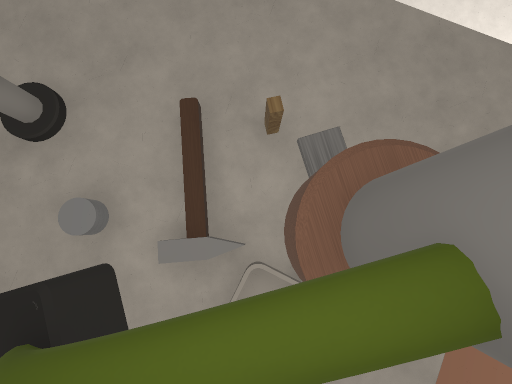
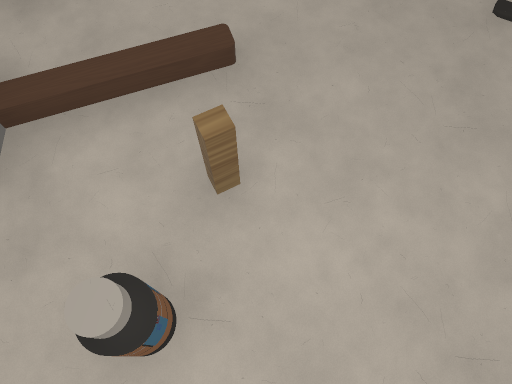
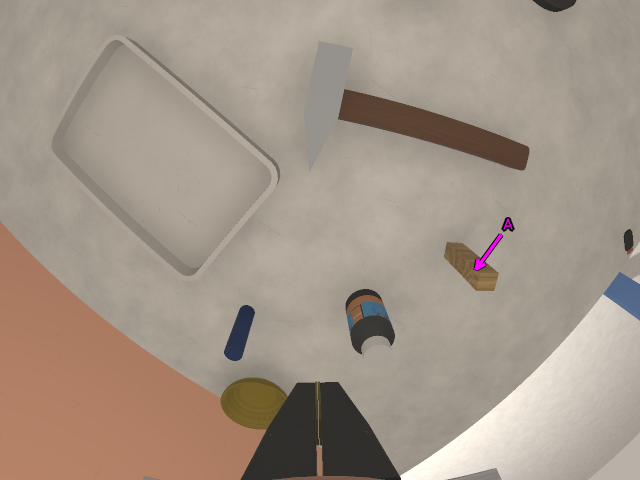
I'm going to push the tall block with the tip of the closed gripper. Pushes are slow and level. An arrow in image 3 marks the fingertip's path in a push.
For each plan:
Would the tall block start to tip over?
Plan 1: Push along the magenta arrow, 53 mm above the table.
Yes.
